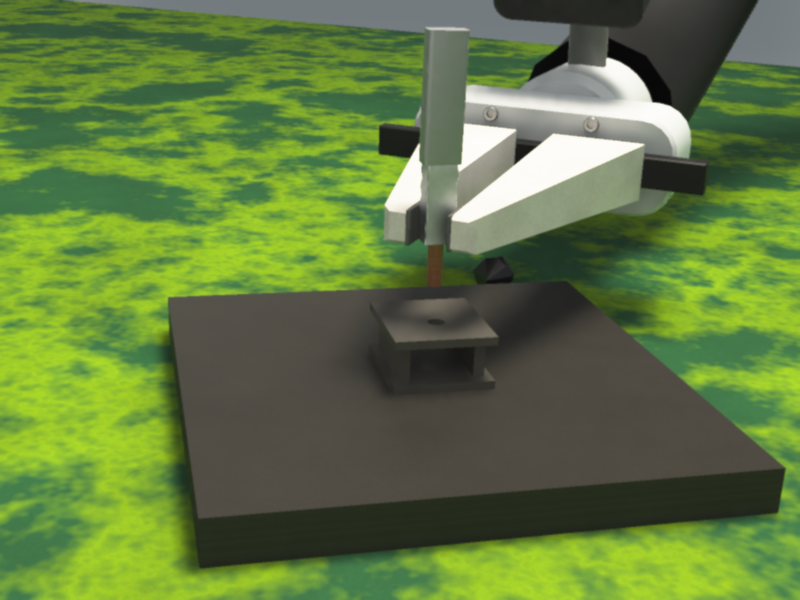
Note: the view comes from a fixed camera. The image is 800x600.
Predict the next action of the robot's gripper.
Shift the grasped piece 1 mm right and 4 mm toward the camera. Then slide it straight in.

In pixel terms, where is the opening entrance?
(436, 321)

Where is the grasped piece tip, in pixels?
(433, 284)

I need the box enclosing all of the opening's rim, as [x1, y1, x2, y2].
[427, 318, 444, 325]

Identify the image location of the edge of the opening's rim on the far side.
(436, 318)

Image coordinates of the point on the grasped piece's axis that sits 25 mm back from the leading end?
(438, 192)

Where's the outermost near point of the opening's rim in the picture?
(436, 325)

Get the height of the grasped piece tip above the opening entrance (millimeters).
9

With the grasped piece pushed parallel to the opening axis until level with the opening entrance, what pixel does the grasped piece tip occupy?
(432, 316)

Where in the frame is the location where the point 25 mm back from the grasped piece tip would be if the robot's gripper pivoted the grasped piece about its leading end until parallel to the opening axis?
(438, 192)
